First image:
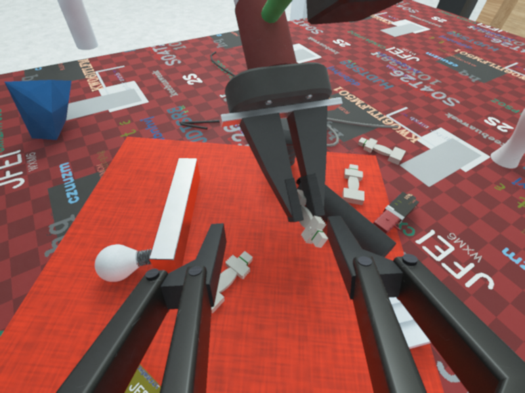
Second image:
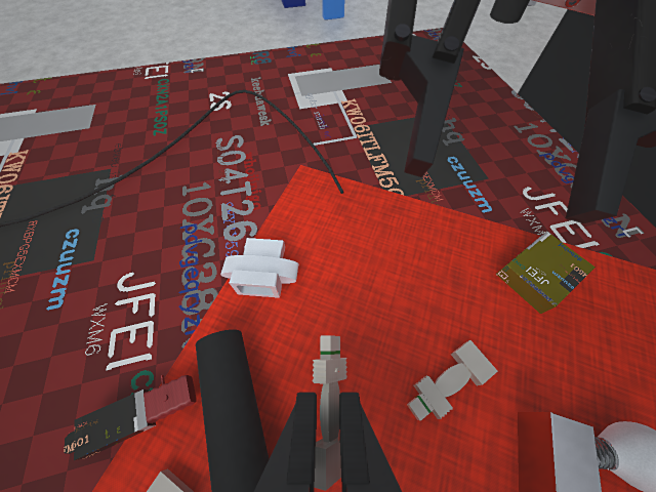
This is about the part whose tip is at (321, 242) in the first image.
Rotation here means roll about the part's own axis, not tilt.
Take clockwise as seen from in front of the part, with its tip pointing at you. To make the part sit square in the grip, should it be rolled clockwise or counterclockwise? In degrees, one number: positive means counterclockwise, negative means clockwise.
29.8

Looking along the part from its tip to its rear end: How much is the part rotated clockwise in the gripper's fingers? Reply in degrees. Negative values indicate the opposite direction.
29.8

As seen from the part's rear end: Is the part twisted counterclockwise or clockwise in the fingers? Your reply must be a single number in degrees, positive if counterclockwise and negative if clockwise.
29.8

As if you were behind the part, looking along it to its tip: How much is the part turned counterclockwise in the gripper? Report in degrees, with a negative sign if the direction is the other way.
29.8
